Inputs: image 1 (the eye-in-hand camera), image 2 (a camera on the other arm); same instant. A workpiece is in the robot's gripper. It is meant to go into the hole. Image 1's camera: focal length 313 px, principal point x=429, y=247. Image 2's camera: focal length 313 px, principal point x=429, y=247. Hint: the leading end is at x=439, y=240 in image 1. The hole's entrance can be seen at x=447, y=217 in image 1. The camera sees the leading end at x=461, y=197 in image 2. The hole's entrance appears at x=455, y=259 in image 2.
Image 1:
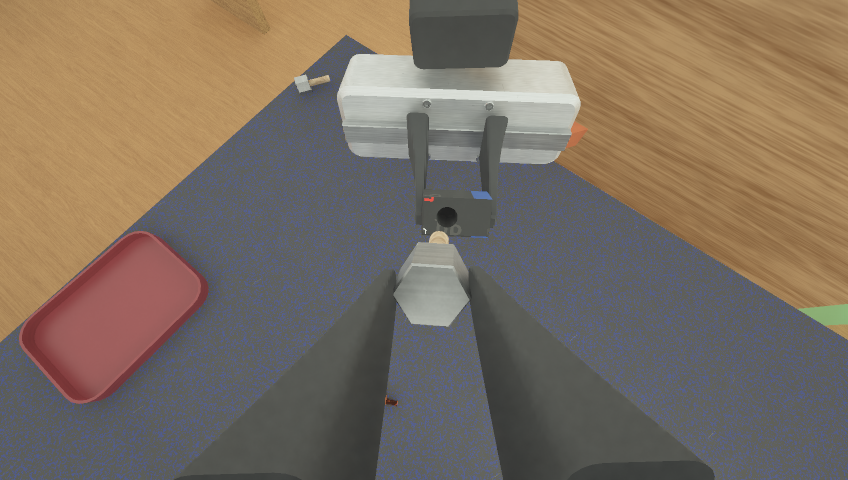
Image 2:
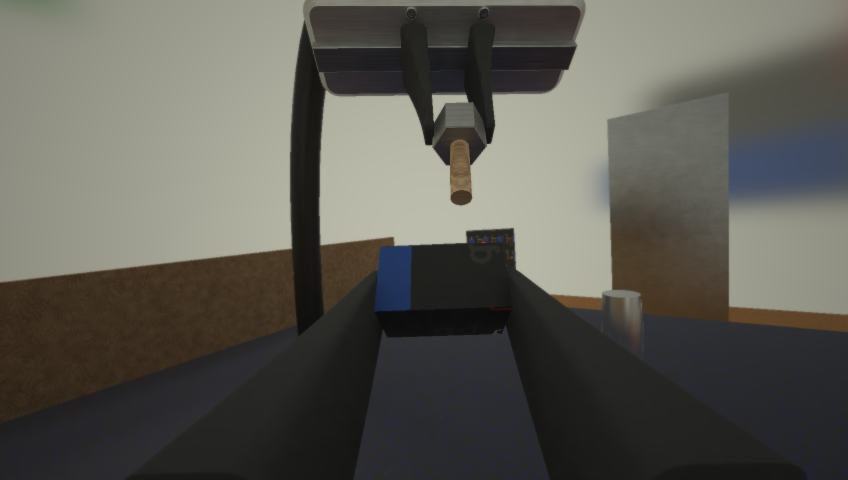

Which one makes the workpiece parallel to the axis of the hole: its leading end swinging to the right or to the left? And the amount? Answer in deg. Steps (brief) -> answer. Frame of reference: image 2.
Leading end at x=461, y=197
30 mm back along its center line: x=459, y=141
If it were straight, that would be at x=455, y=141
The difference has a component of 3.5 px to the right
At about 2.6 px/mm, that's 3.5 / 2.6 = 1.3 mm
Its rear end leans asin(1.3 / 30) = 2° that way, so its leading end points to the left
Final answer: right, 2°
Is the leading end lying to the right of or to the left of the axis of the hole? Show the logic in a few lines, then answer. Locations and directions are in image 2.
Leading end at x=461, y=197, hole at x=455, y=259
Gap along the axis ≈ 25.4 mm
Pushed straight in, it lands at x=467, y=262
Its miss has a component of 11.4 px to the right
Scale that way ≈ 3.53 px/mm
Offset = 11.4 / 3.53 = 3.2 mm
Final answer: right
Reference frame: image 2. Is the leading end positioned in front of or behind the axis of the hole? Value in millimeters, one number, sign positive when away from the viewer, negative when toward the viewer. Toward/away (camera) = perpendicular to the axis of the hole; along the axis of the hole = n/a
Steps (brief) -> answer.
Image 2: leading end at x=461, y=197, hole at x=455, y=259
Image 1: leading end at x=439, y=240, hole at x=447, y=217
Let g be the gap along the axis, d the offset away from image 2's camera, and s the offset to the right in image 2
s ≈ 3.2 mm
In image 2 it looks 20.4 mm out along the axis: 0.85 g - 0.53 d + 0.01 s = 20.4
In image 1 it looks 8.4 mm out along the axis: 0.27 g + 0.94 d - 0.2 s = 8.4
Solving: g = 25.4 mm, d = 2.3 mm
Final answer: 2.3
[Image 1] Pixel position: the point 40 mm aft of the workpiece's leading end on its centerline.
x=431, y=293
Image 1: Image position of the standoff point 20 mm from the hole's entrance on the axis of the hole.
x=448, y=231
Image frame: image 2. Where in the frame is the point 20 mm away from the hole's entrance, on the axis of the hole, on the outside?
x=452, y=206
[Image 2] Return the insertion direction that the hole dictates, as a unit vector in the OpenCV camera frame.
[0.02, 0.82, -0.57]
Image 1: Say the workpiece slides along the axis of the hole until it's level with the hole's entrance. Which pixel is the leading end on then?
x=439, y=221
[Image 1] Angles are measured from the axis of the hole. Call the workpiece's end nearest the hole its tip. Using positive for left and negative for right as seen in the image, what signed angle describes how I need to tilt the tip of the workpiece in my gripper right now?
3°
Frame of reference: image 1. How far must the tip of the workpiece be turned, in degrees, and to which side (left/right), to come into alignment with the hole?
3 degrees, left
